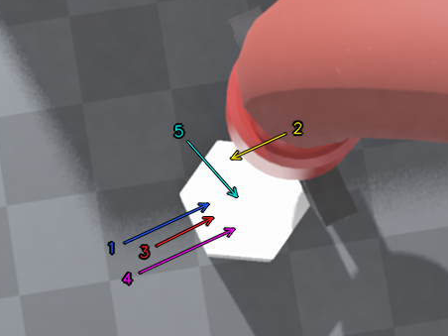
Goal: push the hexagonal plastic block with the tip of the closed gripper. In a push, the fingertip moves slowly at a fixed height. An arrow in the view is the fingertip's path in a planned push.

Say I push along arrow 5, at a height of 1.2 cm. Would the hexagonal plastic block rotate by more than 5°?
No
